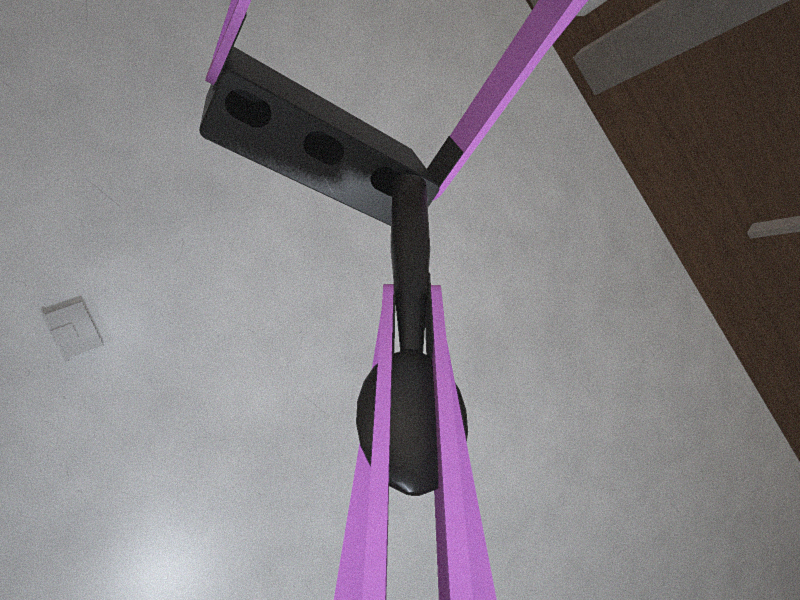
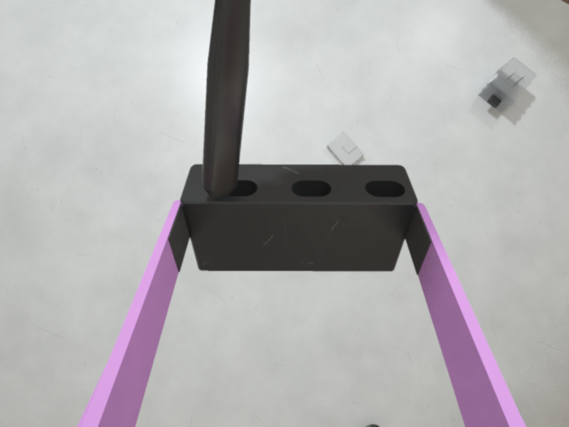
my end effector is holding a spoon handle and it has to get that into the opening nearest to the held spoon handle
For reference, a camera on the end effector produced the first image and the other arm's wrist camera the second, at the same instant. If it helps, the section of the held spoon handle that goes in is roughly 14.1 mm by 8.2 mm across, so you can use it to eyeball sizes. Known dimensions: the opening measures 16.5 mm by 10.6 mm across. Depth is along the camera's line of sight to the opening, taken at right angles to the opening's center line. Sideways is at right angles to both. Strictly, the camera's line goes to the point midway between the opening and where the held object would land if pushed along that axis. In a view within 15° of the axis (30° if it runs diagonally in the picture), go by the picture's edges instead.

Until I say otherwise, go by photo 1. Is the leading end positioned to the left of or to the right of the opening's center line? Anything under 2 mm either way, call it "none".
right
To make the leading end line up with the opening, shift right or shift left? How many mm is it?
left, 8 mm
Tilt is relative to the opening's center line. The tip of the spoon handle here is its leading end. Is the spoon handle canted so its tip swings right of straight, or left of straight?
Right
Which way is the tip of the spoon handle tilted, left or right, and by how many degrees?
Right, 15.3 degrees
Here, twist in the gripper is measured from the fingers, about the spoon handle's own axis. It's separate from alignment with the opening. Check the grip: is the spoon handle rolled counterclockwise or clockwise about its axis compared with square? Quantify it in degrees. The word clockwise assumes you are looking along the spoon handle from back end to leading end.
clockwise, 6.5°
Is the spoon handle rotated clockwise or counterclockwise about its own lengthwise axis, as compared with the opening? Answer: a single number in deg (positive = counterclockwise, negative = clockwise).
26.1
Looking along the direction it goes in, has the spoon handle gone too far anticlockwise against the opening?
Yes
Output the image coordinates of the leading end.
(409, 179)
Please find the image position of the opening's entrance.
(388, 182)
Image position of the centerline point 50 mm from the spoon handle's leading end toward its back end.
(410, 251)
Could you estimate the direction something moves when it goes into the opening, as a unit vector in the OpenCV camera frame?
[-0.25, -0.58, 0.78]
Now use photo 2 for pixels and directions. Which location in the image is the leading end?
(219, 193)
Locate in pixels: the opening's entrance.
(237, 188)
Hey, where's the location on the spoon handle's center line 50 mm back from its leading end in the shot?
(228, 61)
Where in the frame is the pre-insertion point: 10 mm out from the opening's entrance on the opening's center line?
(235, 168)
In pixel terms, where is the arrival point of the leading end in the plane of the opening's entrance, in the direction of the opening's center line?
(219, 196)
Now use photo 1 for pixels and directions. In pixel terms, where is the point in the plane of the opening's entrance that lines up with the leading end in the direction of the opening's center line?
(408, 178)
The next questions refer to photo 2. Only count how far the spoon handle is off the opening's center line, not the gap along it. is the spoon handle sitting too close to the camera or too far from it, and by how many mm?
too close to the camera, 4 mm
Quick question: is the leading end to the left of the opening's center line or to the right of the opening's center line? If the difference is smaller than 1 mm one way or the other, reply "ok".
left
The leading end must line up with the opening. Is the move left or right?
right
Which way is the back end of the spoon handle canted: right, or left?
It's canted right.
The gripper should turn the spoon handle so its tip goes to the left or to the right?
So the tip goes to the right.
